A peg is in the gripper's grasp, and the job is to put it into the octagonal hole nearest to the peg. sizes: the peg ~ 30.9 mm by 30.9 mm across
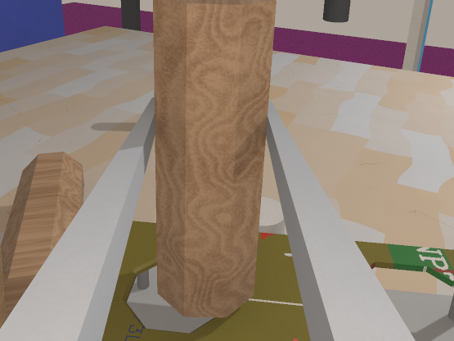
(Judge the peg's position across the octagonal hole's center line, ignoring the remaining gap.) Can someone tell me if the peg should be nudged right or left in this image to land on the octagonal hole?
It should be nudged left.

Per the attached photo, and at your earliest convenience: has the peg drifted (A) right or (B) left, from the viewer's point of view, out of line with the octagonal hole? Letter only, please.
A
